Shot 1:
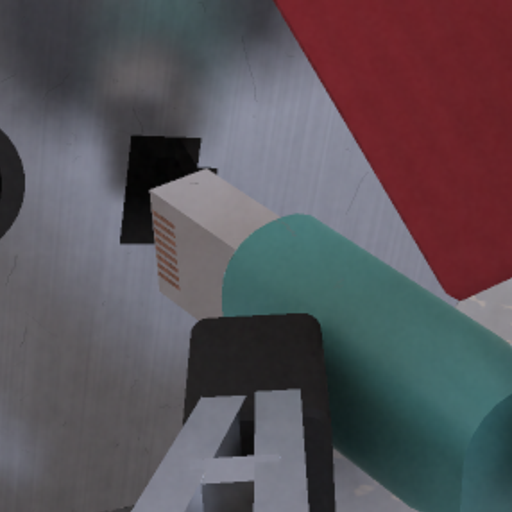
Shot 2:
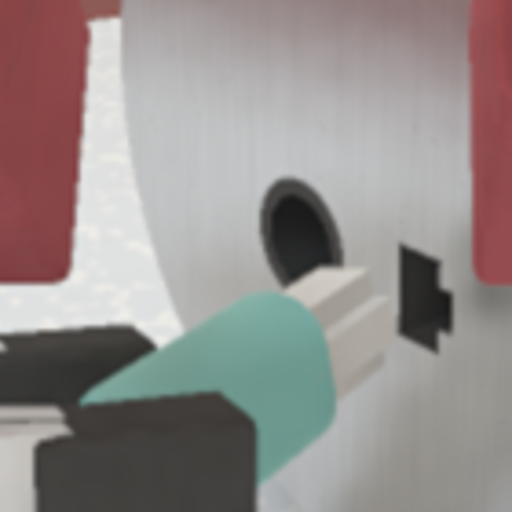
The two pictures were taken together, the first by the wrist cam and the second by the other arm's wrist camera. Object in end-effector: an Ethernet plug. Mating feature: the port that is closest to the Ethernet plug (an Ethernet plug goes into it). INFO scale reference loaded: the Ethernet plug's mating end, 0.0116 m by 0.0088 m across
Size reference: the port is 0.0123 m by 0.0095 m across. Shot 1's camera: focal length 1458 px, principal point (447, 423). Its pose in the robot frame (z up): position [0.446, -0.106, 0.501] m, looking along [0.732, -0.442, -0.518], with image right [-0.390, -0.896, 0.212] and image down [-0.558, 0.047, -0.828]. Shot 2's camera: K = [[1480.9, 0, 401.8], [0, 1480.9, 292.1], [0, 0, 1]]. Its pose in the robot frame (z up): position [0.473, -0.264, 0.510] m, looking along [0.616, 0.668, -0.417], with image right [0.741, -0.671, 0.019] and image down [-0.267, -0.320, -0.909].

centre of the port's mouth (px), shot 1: (160, 191)
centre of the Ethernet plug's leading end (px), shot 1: (181, 229)
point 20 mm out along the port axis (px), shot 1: (212, 285)
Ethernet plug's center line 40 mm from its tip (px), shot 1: (458, 425)
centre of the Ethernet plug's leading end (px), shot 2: (353, 315)
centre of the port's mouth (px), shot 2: (418, 298)
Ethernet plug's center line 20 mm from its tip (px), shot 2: (259, 383)
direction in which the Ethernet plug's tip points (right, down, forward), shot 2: [0.46, -0.34, 0.82]
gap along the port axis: 9.9 mm
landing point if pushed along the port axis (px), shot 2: (416, 292)
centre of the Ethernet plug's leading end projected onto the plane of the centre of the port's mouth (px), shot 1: (156, 185)

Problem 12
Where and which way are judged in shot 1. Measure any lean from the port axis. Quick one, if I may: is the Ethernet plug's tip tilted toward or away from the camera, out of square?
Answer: Toward

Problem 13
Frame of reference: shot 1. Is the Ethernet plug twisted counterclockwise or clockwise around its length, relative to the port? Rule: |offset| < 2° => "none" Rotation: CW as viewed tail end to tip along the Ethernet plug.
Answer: counterclockwise

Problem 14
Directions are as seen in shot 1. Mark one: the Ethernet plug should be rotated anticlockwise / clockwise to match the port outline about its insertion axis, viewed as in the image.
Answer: clockwise

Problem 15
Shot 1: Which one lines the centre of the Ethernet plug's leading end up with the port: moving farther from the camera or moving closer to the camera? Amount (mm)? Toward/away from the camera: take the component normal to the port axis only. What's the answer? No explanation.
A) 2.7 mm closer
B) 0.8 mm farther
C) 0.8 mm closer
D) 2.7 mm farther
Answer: B

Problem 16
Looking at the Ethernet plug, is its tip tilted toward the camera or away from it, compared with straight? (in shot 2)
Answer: away

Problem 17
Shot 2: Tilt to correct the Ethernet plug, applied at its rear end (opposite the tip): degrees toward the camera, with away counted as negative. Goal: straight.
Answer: -18°
